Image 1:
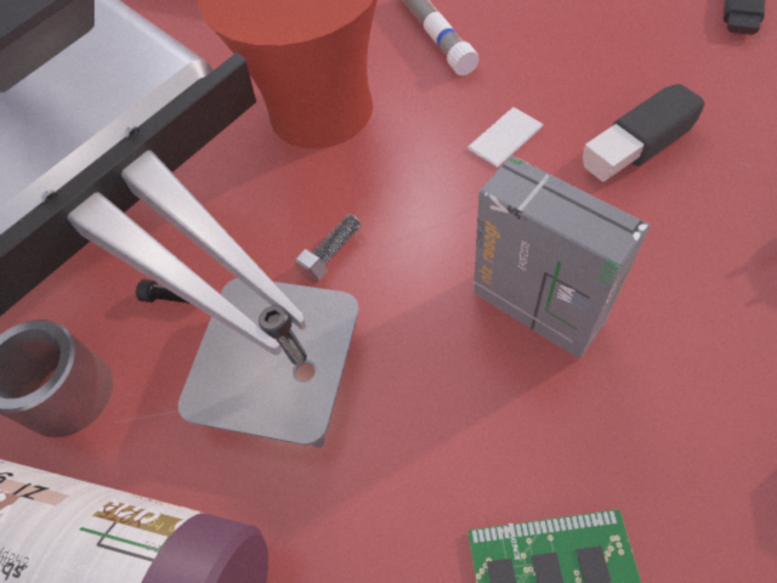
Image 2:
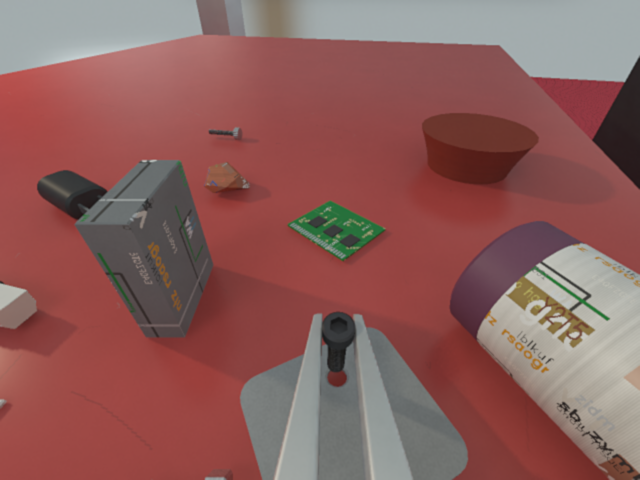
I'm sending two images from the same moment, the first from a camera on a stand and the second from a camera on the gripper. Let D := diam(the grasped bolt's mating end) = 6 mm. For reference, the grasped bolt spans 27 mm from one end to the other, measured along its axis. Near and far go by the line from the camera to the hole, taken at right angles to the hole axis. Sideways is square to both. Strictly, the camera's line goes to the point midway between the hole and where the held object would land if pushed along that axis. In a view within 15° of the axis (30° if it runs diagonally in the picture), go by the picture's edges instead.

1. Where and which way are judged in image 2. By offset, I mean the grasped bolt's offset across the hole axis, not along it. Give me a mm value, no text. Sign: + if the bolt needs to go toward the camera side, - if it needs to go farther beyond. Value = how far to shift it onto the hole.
-0.7
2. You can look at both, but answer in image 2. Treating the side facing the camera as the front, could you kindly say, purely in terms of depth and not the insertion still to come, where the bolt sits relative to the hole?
In front of it
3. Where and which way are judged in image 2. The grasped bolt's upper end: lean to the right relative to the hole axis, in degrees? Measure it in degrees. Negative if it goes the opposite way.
1
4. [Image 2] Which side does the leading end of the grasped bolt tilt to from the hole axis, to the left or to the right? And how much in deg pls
1° left
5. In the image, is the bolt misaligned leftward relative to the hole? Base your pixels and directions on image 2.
Yes
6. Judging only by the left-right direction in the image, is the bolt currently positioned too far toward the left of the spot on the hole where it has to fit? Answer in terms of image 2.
Yes
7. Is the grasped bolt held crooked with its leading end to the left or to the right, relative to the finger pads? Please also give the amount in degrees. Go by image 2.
0°
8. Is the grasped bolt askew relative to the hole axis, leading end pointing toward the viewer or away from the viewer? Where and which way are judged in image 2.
away
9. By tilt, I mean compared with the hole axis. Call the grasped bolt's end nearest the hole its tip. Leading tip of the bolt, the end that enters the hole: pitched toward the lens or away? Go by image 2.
Away
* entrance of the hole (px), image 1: (304, 371)
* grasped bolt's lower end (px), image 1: (298, 357)
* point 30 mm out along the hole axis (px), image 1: (284, 333)
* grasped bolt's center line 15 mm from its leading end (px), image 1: (284, 335)
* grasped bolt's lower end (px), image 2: (335, 364)
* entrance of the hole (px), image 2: (337, 375)
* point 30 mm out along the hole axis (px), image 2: (340, 325)
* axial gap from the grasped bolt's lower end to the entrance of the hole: 9.1 mm
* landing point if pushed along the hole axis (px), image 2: (335, 377)
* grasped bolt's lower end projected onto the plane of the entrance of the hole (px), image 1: (304, 368)
